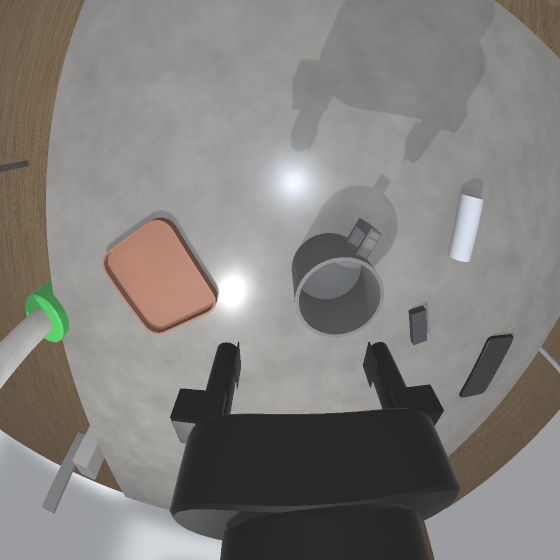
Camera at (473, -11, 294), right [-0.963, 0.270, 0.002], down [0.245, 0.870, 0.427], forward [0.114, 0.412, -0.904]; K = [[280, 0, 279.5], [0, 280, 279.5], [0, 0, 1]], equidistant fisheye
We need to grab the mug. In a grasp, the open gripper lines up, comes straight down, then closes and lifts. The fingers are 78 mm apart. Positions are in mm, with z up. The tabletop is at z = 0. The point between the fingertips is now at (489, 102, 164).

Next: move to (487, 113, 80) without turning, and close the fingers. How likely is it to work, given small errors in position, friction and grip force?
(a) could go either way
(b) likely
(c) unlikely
c

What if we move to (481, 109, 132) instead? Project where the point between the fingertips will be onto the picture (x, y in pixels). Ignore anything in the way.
(314, 331)

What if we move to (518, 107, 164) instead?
(262, 370)

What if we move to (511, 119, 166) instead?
(277, 382)

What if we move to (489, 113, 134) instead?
(304, 339)

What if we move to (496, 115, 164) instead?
(298, 372)

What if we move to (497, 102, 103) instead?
(288, 307)

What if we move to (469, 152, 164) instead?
(347, 398)

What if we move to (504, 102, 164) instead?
(281, 360)
